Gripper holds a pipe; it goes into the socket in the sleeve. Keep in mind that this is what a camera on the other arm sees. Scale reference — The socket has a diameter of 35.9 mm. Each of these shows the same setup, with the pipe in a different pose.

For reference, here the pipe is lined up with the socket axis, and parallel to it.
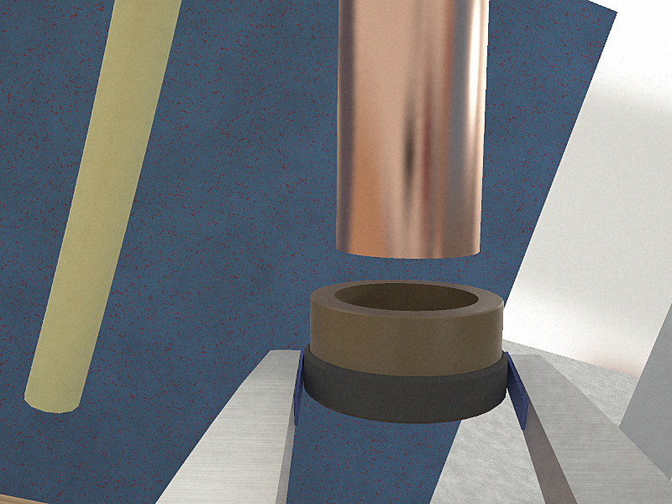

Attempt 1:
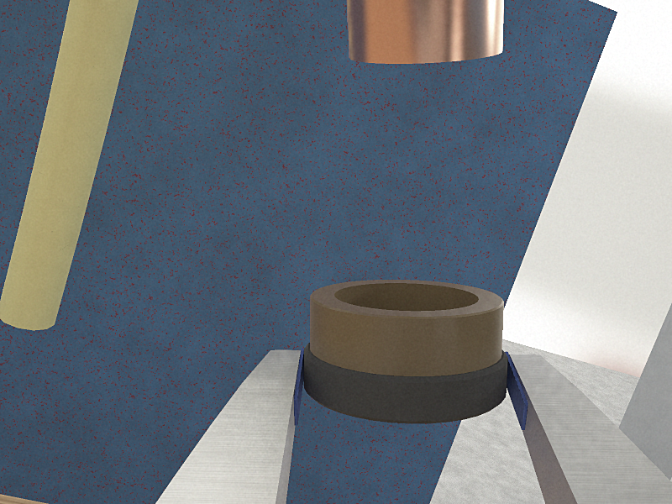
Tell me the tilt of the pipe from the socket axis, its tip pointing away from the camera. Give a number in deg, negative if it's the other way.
14

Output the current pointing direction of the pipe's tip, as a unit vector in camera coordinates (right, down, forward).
[0.06, 0.93, 0.37]

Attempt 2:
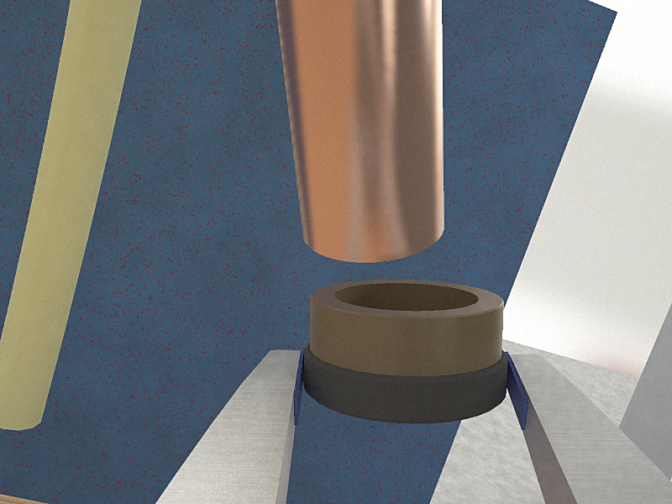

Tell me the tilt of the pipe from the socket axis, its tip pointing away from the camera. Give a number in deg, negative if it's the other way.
21

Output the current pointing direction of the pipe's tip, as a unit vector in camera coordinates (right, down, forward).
[0.08, 0.88, 0.48]

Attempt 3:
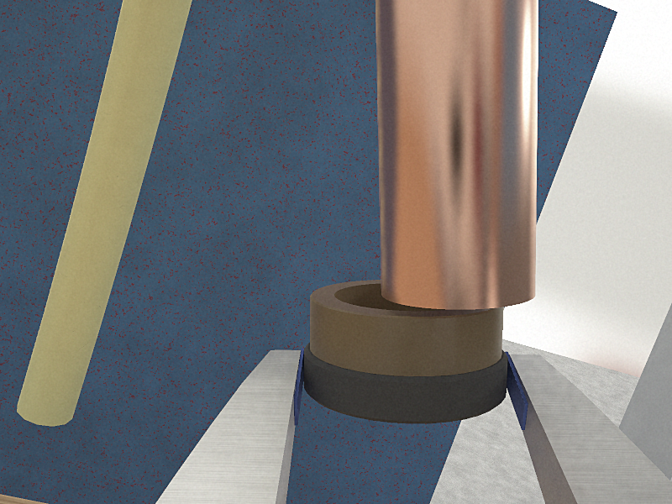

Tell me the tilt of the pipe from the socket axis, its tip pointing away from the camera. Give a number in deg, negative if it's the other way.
1

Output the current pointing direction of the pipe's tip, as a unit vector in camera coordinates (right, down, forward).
[0.03, 0.99, 0.14]

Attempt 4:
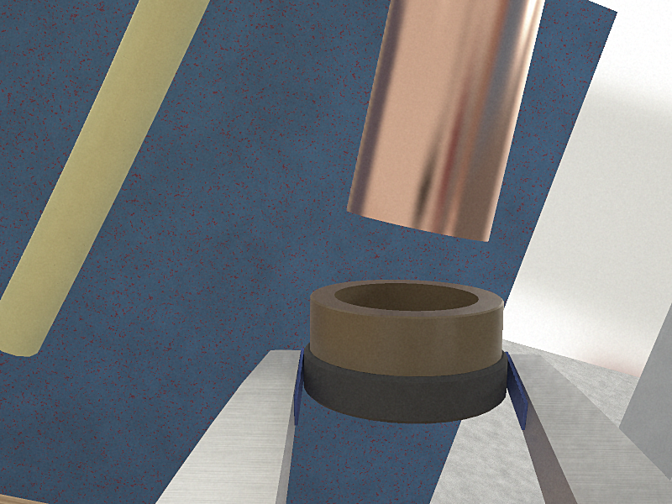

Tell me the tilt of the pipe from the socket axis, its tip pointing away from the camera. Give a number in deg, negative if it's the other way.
-3

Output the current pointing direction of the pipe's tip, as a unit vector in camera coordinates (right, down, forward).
[-0.21, 0.97, 0.11]
